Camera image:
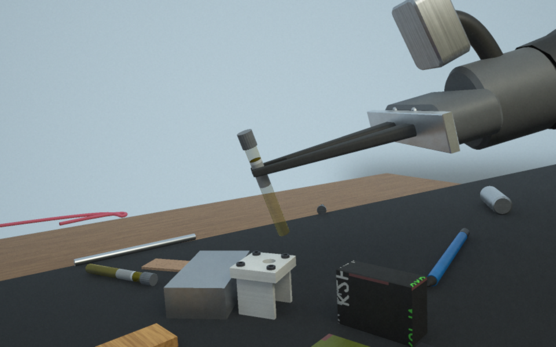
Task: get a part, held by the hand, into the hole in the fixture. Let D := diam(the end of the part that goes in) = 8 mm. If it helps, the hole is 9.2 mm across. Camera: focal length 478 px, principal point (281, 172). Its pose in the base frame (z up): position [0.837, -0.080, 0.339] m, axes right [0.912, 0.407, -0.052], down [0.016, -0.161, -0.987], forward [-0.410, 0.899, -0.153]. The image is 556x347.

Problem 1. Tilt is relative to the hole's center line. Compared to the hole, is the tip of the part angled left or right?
Right.

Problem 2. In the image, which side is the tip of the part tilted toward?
Right

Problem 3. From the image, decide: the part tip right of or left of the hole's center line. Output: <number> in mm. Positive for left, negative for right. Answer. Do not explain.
-11.4

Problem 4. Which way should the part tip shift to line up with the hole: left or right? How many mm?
left, 11.4 mm

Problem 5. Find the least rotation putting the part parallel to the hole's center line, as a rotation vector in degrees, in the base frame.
[-16, 11, 0]

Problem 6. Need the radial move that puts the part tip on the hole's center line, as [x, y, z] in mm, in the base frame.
[-9.6, -6.5, 0.0]

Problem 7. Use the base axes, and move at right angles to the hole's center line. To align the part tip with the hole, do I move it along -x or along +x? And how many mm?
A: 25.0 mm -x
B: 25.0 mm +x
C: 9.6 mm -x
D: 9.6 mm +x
C

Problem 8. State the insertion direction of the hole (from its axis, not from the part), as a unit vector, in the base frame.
[0.00, 0.00, -1.00]

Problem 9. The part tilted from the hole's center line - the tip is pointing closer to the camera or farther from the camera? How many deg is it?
farther, 10°

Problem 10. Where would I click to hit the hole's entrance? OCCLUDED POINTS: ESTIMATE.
(269, 261)

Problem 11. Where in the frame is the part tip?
(284, 233)

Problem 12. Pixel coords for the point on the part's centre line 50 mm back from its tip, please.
(258, 168)

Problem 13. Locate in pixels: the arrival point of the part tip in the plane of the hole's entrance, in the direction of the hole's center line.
(285, 259)

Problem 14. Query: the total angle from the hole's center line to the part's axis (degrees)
20°

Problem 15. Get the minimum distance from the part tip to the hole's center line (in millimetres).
11.6 mm
